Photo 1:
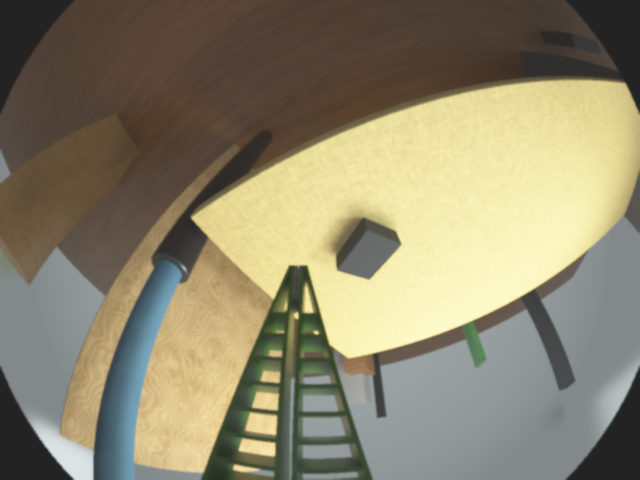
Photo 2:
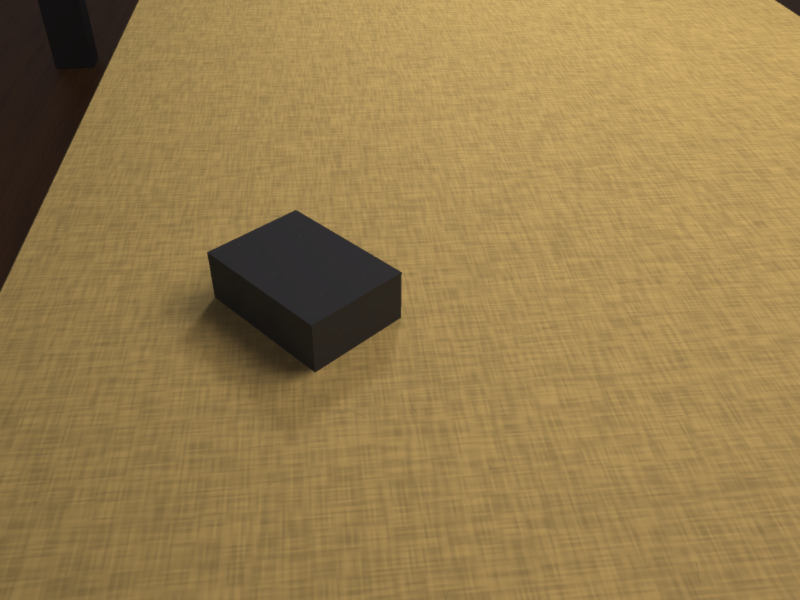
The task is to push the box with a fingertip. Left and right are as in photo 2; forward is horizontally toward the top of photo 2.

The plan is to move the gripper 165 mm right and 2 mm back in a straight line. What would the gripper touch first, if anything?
Nothing
